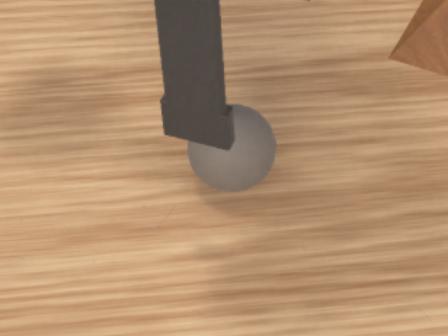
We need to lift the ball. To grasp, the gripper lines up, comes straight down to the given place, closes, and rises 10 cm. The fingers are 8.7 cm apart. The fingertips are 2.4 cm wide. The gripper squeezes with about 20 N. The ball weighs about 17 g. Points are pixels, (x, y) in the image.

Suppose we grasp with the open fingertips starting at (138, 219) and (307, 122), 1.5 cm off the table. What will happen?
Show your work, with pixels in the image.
Way in: clear.
The fingers overlap it by 2.3 cm from their tips.
Width at the pads: 3.7 cm
Once gripped, the pads press on it head-on.
Weight: about 17 g
Center of mass: (232, 147), 0.6 cm horizontally from the middle of where it's gripped
The pads can hold that.
Answer: It's held firmly, and lifts cleanly.
